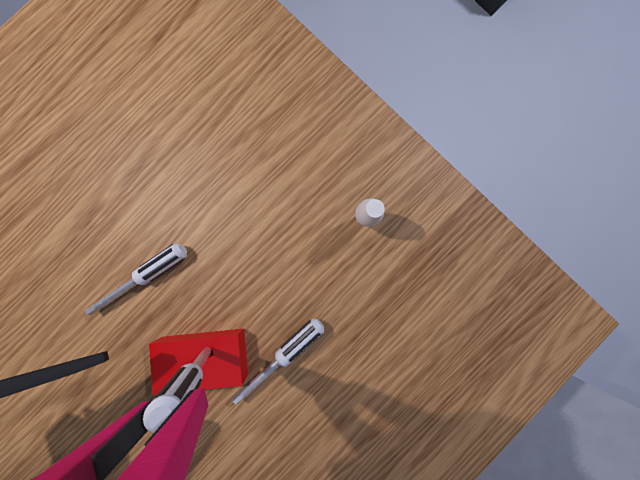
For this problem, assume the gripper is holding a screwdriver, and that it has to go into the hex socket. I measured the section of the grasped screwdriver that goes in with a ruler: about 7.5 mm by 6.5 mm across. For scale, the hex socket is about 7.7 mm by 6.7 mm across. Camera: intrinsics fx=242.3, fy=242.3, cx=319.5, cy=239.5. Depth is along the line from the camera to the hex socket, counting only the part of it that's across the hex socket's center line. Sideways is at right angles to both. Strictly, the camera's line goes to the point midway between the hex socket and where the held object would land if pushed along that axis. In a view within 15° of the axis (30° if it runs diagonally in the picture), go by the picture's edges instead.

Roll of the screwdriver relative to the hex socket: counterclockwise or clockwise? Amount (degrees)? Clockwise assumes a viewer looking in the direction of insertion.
Unclear from this view: probably between 6 degrees clockwise and 23 degrees counterclockwise. A closer look or another angle would help.

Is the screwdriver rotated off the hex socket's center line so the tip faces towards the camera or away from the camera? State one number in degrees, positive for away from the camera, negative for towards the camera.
15

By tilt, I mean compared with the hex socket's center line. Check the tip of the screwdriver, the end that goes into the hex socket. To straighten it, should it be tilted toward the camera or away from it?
Toward the camera

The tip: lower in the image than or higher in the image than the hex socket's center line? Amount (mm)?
Higher, 3 mm

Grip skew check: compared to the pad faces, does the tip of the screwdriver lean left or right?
Left
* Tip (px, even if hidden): (207, 351)
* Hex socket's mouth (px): (209, 353)
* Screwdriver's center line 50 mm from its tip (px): (192, 372)
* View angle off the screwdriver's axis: 17 degrees
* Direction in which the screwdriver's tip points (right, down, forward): [-0.24, 0.15, 0.96]
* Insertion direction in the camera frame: [0.00, 0.04, 1.00]
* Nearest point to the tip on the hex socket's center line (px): (207, 355)
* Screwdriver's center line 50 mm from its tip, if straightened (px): (172, 381)
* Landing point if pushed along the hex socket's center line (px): (208, 349)
